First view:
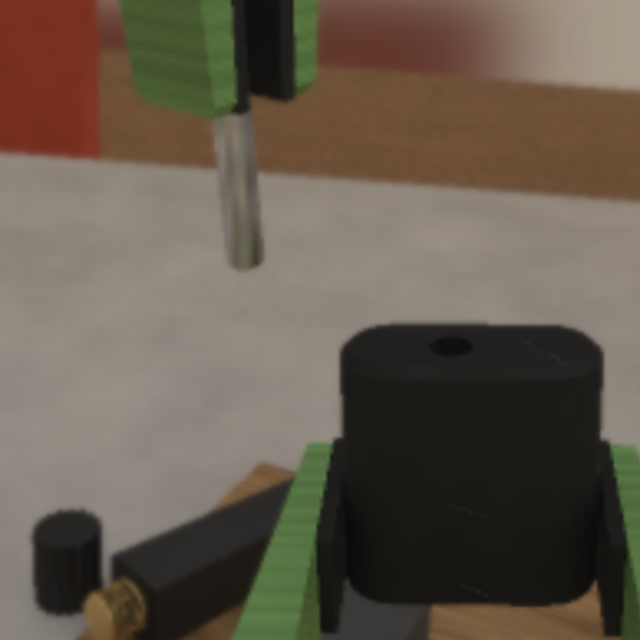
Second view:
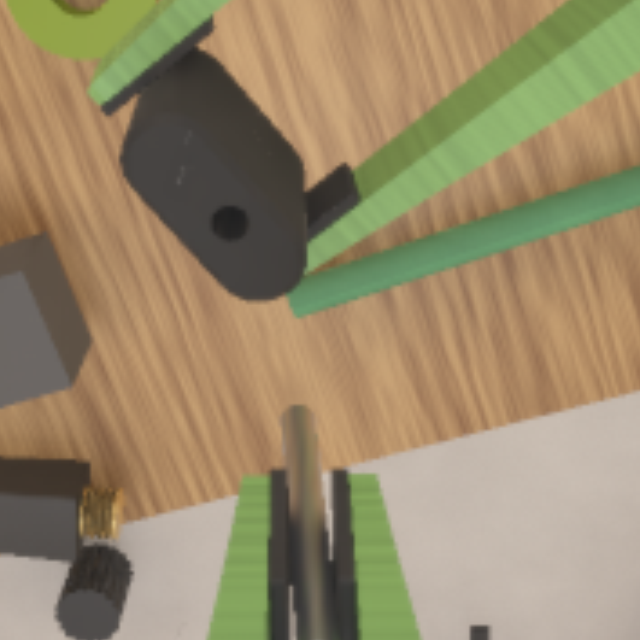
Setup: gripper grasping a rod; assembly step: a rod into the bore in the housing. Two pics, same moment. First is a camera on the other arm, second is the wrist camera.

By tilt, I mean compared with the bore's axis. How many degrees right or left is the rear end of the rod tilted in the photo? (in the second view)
2° right.
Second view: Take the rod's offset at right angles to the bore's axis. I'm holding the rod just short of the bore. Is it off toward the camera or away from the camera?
It's off away from the camera.
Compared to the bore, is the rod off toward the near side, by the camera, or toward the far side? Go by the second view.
Toward the far side, 28 mm.
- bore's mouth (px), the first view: (451, 346)
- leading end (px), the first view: (246, 263)
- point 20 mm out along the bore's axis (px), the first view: (450, 202)
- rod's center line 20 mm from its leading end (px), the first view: (232, 125)
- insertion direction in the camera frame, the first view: [0.00, 0.95, 0.30]
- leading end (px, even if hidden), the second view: (297, 417)
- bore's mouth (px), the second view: (229, 223)
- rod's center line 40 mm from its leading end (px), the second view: (314, 597)
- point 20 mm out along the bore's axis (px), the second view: (223, 285)
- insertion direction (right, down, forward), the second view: [0.04, -0.36, 0.93]
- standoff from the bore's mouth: 7 mm
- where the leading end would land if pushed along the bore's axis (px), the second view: (297, 391)
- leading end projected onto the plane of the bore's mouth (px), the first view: (248, 312)
